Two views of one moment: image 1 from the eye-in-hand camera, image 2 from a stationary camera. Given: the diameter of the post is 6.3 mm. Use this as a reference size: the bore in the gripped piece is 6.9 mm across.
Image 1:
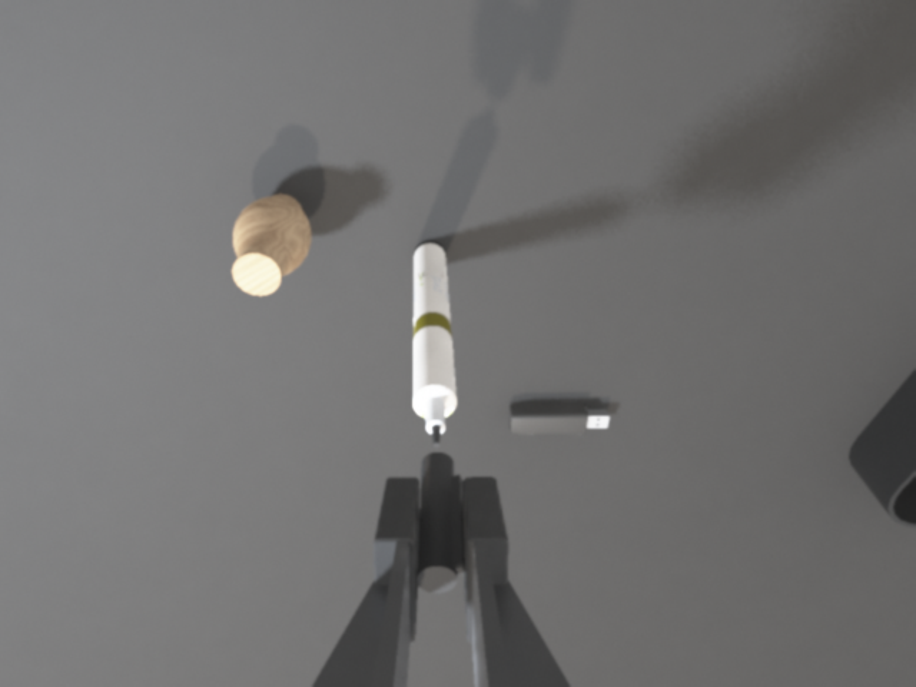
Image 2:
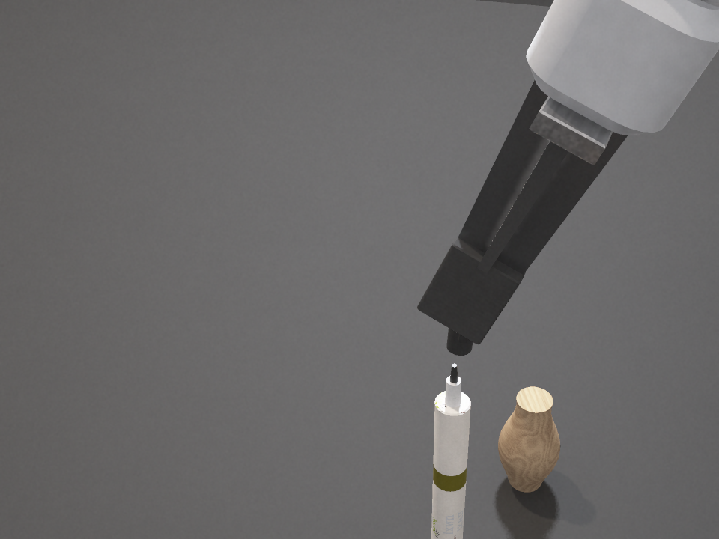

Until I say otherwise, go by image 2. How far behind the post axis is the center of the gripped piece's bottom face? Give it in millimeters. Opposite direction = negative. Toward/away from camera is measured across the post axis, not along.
-0.6
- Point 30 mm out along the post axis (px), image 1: [439, 525]
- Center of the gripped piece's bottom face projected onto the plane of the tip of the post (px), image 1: [436, 441]
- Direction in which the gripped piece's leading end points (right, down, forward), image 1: [-0.02, -0.52, 0.85]
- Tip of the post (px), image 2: [454, 365]
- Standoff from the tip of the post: 9.4 mm
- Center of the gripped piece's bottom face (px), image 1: [437, 463]
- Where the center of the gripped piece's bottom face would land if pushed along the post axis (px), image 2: [458, 366]

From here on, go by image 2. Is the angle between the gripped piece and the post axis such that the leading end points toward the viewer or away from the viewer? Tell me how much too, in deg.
Toward, 1°
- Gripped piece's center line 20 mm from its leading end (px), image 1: [437, 516]
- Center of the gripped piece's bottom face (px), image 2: [459, 347]
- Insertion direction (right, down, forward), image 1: [-0.05, -0.56, 0.83]
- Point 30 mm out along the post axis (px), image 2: [457, 302]
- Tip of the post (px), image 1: [436, 445]
